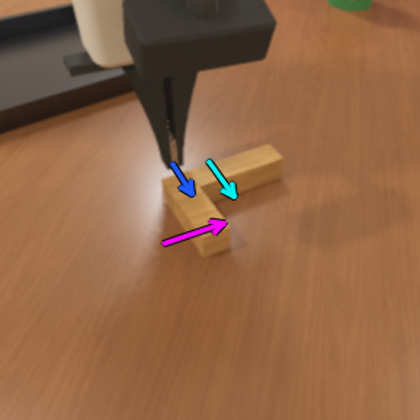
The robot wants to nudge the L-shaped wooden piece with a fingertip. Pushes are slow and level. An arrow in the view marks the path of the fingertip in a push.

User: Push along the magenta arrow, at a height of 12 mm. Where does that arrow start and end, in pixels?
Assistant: From (164, 243) to (223, 223)

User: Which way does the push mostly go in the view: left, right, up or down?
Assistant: right

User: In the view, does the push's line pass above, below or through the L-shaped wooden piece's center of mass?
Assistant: Below it

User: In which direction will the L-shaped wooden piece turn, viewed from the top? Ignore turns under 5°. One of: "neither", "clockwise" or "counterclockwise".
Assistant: counterclockwise
